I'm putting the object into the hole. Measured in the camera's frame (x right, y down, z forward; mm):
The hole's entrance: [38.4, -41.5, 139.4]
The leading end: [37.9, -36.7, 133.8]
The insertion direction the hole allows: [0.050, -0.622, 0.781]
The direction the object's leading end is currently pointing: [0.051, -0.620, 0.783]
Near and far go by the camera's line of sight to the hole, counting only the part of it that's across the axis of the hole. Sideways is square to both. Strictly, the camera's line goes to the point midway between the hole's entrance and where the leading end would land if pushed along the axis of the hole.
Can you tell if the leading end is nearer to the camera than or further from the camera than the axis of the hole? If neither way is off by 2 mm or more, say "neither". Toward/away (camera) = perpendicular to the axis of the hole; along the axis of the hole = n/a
neither
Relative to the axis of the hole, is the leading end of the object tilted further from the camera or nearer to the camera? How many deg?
0 deg
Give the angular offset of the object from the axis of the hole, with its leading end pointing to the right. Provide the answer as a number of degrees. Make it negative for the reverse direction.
0
